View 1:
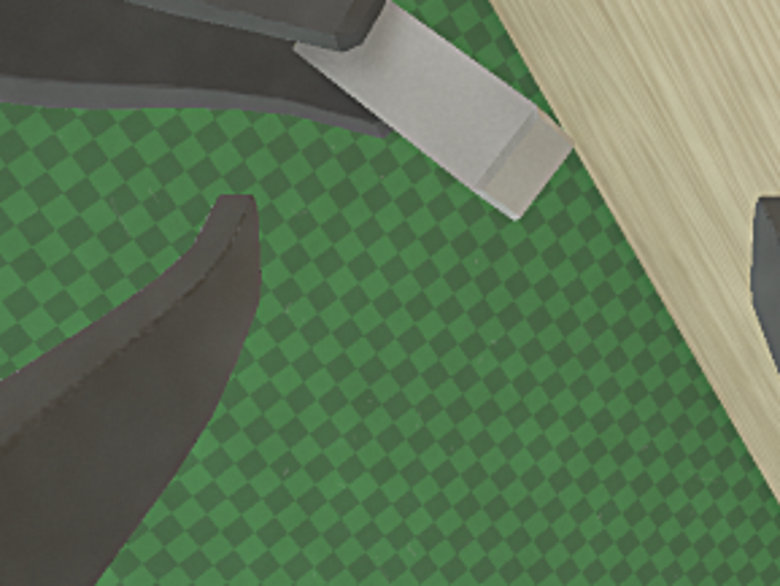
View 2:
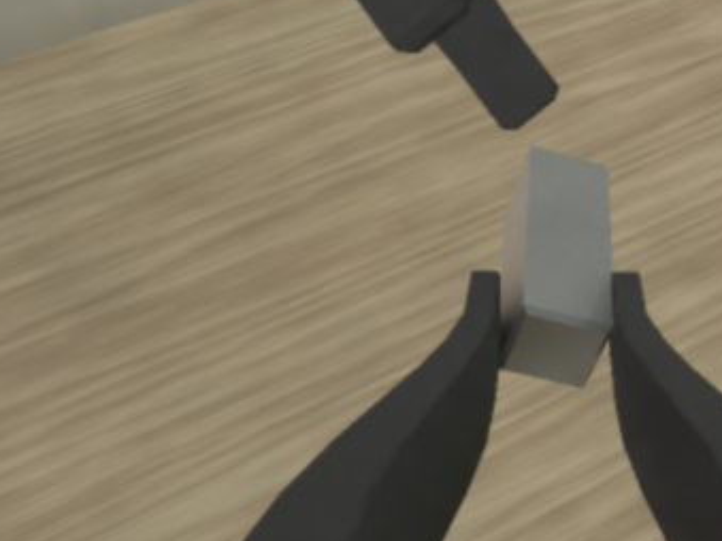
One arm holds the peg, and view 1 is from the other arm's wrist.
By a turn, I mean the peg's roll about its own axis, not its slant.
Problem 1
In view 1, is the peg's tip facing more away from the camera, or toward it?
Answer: Toward

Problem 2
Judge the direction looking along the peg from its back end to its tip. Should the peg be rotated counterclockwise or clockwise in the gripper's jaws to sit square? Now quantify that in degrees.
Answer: 18.0° counterclockwise
